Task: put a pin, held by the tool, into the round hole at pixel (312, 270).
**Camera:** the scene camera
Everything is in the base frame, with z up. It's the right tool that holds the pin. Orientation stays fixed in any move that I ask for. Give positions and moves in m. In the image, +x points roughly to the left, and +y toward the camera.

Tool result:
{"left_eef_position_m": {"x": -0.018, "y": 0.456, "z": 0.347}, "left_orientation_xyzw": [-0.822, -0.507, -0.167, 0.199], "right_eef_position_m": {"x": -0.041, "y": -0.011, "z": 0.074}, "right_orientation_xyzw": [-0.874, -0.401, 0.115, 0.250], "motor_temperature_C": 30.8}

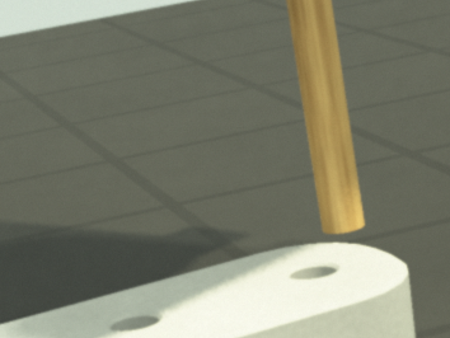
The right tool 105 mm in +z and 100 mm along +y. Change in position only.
{"x": 0.000, "y": 0.100, "z": 0.105}

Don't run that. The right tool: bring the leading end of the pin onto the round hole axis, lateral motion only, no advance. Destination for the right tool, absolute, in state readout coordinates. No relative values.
{"x": -0.037, "y": 0.006, "z": 0.074}
